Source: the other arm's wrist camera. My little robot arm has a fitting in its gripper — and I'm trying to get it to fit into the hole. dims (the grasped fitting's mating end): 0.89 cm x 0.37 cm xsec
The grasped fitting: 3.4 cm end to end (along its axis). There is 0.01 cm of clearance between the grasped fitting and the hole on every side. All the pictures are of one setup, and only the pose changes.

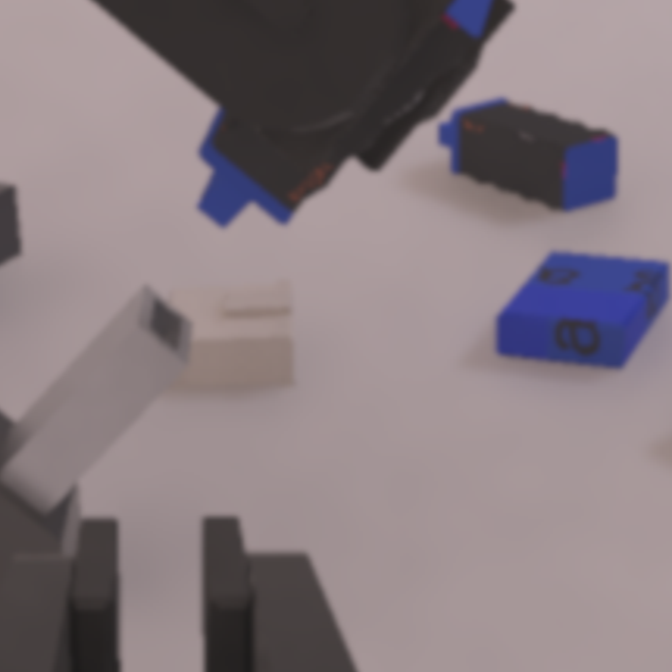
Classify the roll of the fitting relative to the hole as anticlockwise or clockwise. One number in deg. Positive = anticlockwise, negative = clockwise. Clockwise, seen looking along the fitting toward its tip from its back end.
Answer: 0
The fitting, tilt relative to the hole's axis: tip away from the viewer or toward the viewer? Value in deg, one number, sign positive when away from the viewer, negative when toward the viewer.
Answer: 18
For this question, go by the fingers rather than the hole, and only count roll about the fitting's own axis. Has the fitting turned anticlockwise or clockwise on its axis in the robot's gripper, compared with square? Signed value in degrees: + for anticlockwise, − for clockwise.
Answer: 28
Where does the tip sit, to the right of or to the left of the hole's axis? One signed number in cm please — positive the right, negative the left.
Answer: -0.50
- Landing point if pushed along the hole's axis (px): (129, 292)

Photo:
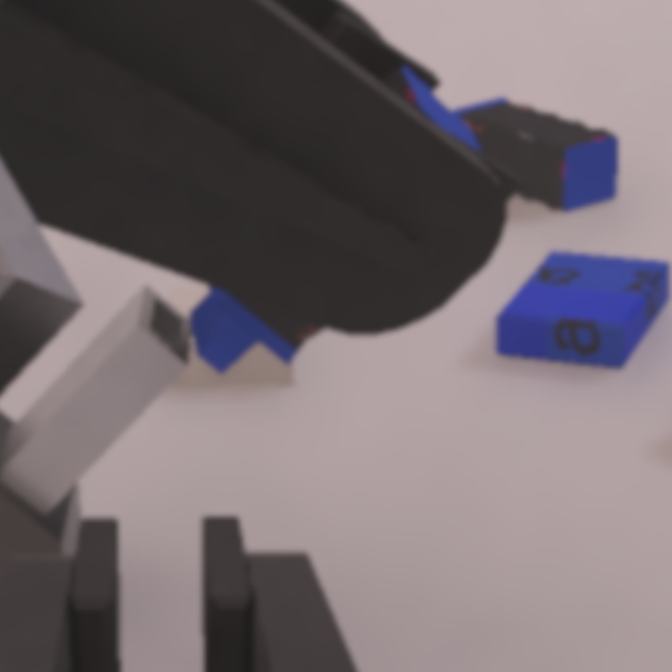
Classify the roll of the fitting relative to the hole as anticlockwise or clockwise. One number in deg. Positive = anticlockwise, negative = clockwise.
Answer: 12
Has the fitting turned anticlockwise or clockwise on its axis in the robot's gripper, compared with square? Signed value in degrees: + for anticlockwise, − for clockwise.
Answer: -25
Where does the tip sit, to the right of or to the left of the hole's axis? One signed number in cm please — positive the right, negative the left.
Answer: 0.43
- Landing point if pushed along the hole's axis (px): (198, 349)

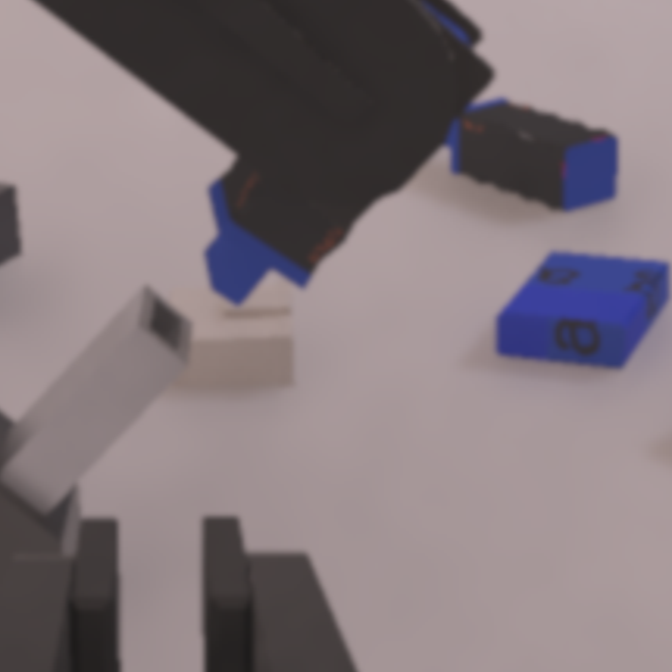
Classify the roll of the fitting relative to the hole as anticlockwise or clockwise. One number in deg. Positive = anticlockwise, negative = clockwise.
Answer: 10
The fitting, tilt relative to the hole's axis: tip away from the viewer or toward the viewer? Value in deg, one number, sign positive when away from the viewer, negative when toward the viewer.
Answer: 1
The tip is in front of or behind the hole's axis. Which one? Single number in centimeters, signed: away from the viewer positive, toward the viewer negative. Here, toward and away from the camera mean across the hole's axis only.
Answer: 0.25
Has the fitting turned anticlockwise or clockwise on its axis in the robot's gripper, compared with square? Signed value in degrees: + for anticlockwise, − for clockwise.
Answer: 10
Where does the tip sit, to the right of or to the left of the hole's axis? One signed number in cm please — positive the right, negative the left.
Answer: 0.09
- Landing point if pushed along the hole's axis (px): (177, 324)

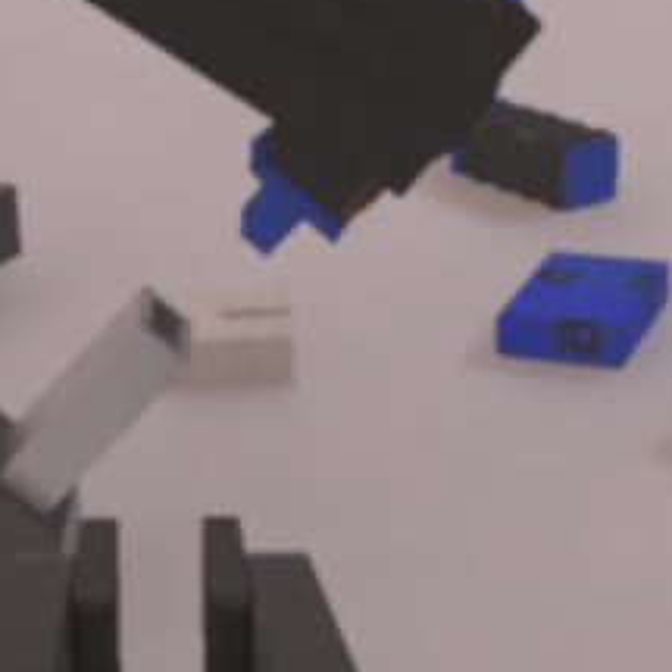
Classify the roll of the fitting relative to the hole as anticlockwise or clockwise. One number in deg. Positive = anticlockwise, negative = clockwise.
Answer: 0
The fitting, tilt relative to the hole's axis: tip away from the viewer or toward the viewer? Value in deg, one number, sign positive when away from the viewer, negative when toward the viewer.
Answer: 0
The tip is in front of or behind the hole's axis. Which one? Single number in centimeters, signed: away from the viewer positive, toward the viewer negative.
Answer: 0.00
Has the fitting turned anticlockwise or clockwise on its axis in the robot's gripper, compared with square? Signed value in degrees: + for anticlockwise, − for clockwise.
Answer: -1
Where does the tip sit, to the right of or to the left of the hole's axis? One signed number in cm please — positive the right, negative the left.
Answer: 0.01
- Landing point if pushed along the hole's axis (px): (166, 324)

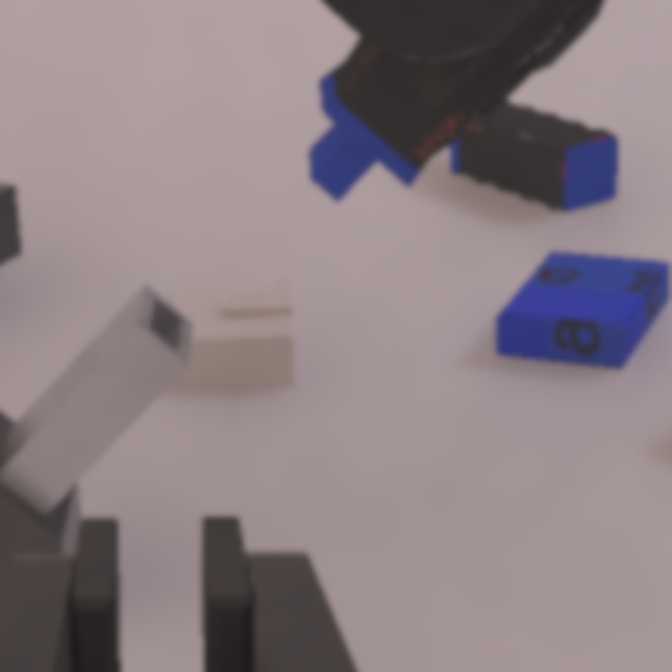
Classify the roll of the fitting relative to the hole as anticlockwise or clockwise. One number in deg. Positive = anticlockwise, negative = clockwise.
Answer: 1
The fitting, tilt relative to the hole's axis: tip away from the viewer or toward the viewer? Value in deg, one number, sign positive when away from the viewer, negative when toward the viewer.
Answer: 0
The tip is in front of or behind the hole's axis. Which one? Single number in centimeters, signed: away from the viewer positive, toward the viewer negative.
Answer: -0.48
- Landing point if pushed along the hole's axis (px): (164, 342)

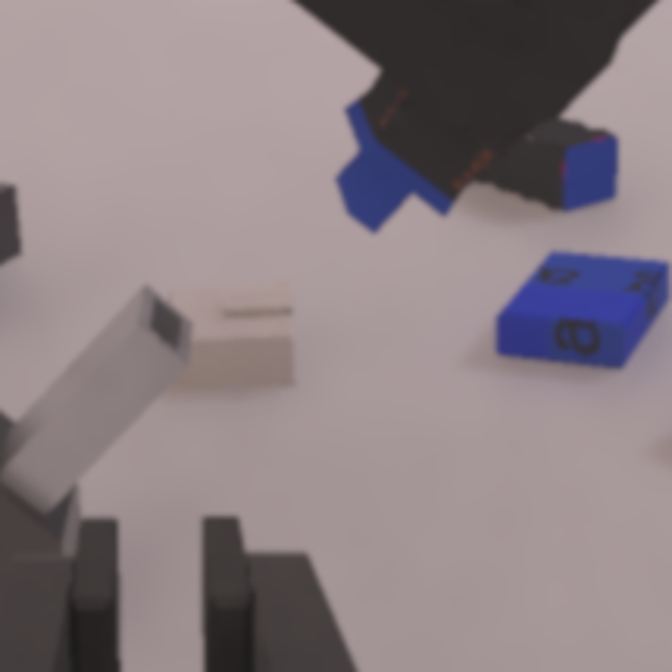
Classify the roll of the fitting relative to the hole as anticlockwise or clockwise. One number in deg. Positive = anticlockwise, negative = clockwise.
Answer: 9
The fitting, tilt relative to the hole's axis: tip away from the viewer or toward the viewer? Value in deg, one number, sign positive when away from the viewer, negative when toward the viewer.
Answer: 0
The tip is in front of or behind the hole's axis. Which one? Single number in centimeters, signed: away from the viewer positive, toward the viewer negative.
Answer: -0.22
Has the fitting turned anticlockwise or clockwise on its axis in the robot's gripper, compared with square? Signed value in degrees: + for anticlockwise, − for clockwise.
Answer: 9
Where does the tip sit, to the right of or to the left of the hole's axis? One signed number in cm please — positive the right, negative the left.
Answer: 0.55
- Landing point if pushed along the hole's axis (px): (200, 365)

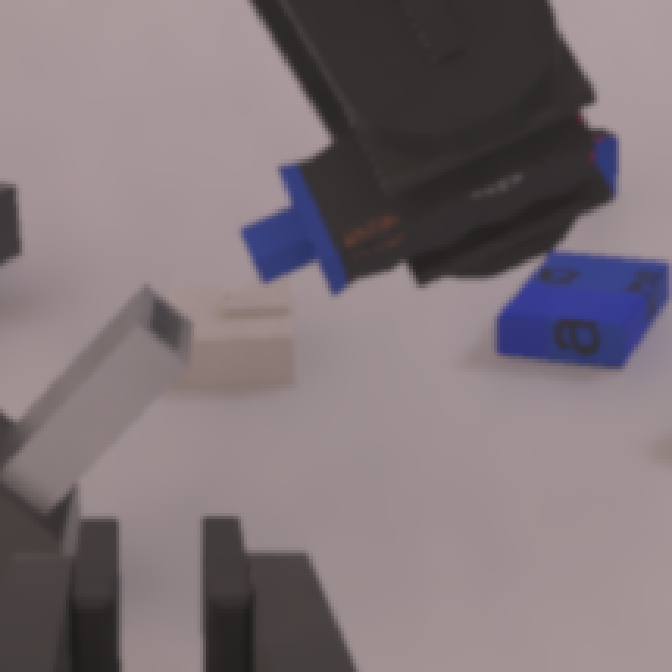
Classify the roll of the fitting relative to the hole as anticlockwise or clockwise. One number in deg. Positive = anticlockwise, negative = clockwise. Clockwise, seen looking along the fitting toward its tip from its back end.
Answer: -33
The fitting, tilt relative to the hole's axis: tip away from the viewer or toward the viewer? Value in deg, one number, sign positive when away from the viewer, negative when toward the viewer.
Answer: -16
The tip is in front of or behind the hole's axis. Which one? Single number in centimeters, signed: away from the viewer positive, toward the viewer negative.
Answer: -0.68
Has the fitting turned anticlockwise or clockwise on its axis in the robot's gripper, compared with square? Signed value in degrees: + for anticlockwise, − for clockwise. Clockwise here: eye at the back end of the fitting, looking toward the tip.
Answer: 20
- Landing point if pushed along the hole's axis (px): (163, 350)

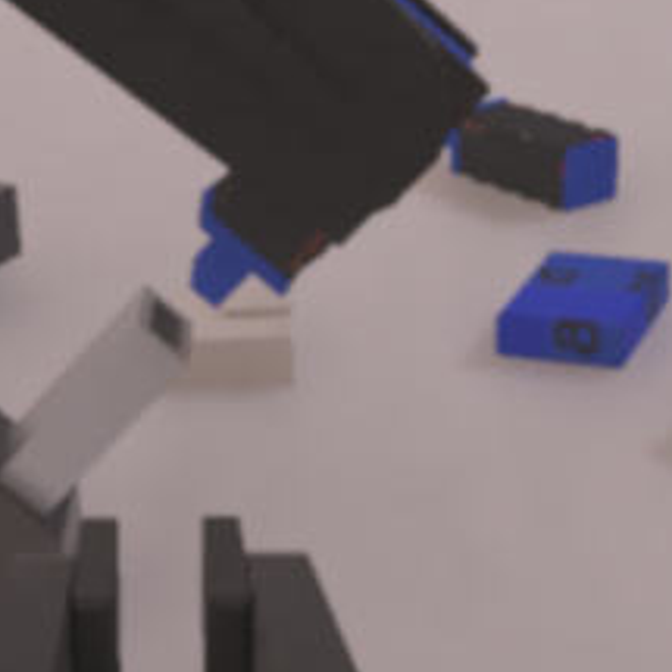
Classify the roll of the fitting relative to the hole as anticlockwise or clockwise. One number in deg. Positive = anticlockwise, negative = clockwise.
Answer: 0
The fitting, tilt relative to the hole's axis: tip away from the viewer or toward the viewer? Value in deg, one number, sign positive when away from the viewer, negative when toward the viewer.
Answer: 0
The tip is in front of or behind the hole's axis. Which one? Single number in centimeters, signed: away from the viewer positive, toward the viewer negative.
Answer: 0.00
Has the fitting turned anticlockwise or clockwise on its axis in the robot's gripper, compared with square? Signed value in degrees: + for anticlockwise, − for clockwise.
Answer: 0
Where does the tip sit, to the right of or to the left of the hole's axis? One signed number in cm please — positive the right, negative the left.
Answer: 0.00
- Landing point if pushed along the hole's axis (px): (166, 323)
